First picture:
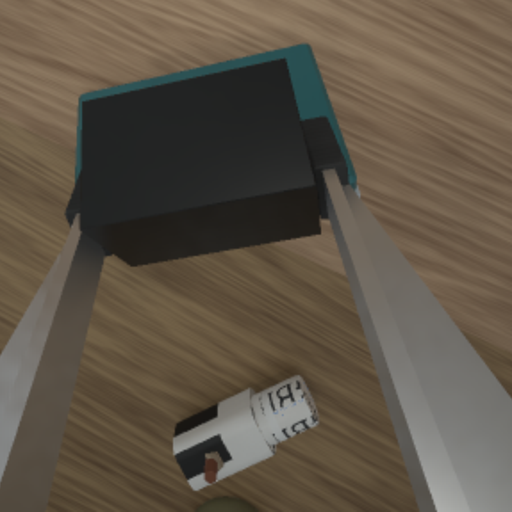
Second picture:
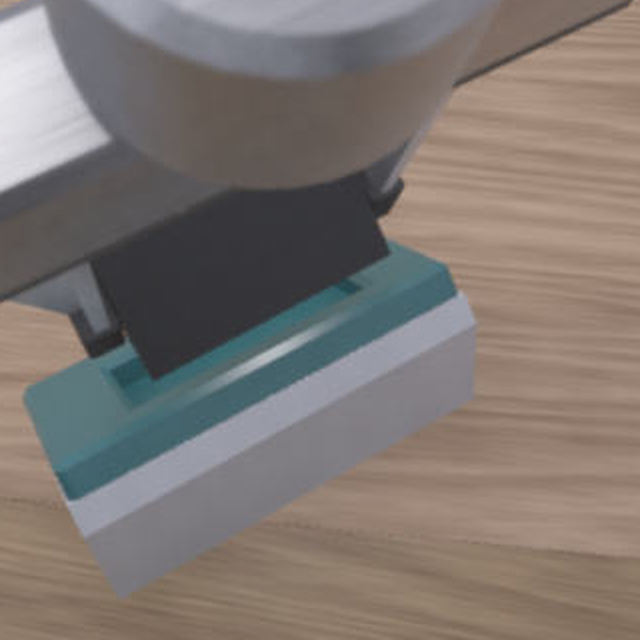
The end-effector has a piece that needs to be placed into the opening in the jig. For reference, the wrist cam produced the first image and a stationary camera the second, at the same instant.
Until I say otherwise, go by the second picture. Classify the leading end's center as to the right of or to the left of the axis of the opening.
right
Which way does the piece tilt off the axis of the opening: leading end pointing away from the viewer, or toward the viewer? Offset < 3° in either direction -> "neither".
away
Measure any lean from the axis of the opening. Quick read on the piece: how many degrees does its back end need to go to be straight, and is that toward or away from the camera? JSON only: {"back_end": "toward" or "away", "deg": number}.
{"back_end": "away", "deg": 6.8}
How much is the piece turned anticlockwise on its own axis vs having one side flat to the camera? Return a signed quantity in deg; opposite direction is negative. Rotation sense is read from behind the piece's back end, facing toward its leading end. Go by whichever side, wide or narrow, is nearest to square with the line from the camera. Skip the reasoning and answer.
6.6
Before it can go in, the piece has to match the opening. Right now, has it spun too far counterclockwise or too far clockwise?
clockwise
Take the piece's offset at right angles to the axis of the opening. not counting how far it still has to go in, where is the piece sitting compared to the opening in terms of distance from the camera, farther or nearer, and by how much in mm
nearer, 35.0 mm
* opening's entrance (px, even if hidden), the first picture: (206, 133)
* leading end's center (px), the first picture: (217, 193)
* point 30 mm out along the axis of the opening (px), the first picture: (188, 84)
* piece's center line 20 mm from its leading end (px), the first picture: (203, 168)
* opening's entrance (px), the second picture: (232, 325)
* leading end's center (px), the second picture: (252, 291)
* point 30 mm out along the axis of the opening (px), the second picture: (184, 220)
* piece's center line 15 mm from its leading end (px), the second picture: (226, 235)
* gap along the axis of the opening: 16.3 mm
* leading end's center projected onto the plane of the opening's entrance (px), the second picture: (280, 352)
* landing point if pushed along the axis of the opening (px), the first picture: (225, 214)
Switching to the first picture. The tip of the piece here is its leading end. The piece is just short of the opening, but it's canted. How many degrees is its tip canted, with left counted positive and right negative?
-2.9°
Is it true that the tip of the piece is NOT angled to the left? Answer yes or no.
yes
